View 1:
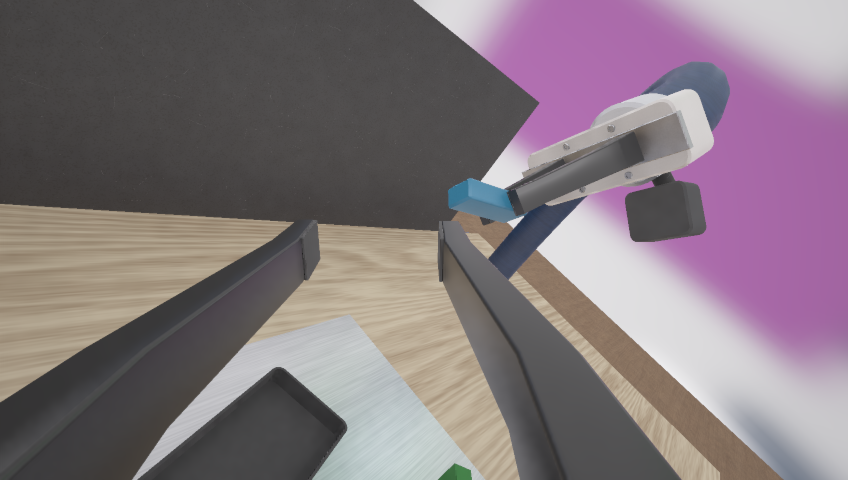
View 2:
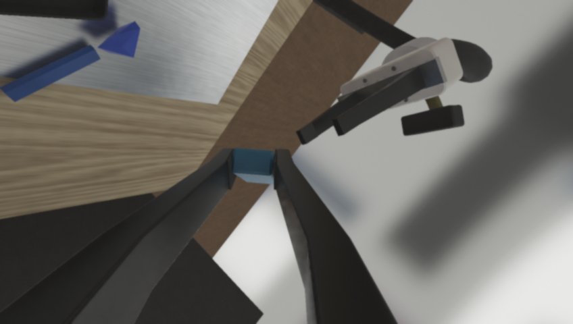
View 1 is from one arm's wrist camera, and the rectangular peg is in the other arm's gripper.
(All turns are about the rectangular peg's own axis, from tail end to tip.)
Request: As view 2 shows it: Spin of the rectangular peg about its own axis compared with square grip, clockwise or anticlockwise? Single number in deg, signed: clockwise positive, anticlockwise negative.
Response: 4

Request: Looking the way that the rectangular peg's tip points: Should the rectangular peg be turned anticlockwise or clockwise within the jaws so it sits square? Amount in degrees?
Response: 4° anticlockwise

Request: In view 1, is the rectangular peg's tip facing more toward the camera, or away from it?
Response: toward

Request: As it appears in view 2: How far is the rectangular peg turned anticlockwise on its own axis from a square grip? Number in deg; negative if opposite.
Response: -4
